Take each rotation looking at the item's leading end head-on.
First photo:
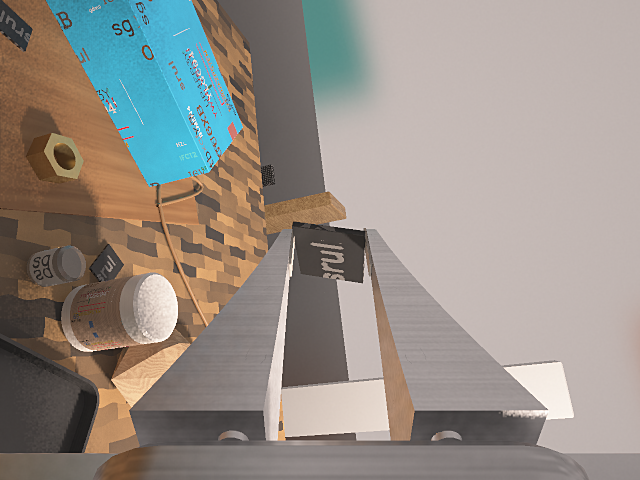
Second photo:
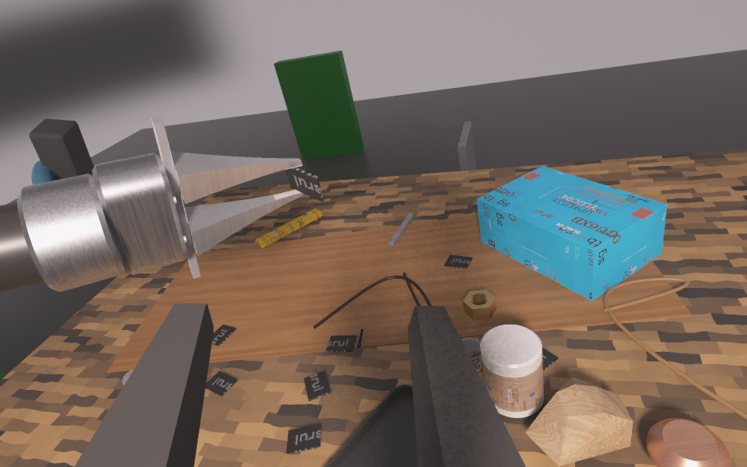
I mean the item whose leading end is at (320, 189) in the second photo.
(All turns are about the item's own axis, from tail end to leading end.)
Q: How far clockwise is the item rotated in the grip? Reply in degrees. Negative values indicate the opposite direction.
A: -12
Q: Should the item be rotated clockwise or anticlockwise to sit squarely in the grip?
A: Clockwise
